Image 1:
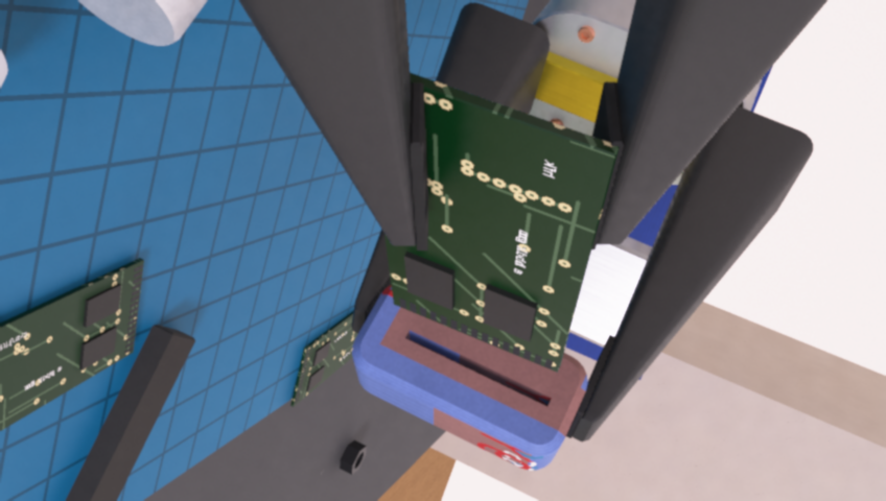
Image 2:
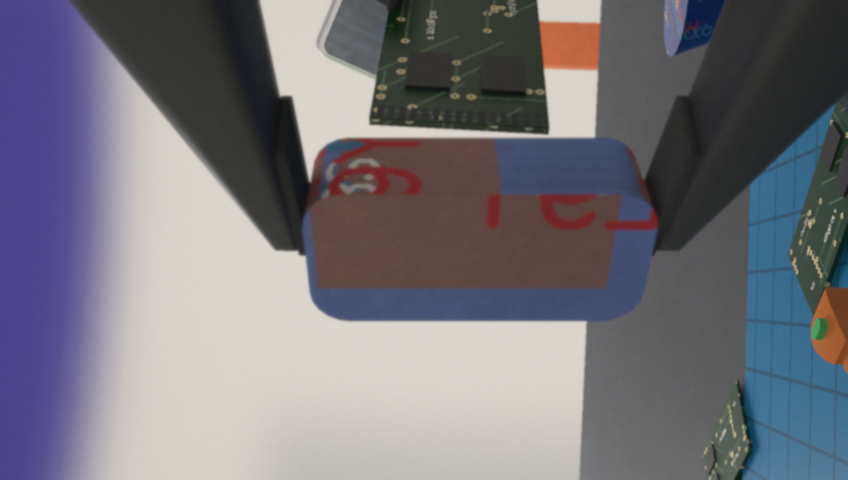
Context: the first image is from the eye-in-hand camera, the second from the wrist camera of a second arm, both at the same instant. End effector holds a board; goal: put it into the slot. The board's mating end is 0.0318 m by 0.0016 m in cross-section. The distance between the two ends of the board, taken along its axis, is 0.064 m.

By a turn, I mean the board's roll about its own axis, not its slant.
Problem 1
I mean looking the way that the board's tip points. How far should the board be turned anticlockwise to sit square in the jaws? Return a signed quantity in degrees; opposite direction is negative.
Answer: 25
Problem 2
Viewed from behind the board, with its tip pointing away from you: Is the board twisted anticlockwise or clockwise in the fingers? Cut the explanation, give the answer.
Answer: clockwise
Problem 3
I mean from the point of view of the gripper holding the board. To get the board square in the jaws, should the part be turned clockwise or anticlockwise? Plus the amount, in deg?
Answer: anticlockwise, 25 degrees
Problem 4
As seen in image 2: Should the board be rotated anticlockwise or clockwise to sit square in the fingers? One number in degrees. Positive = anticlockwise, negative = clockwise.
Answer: -25
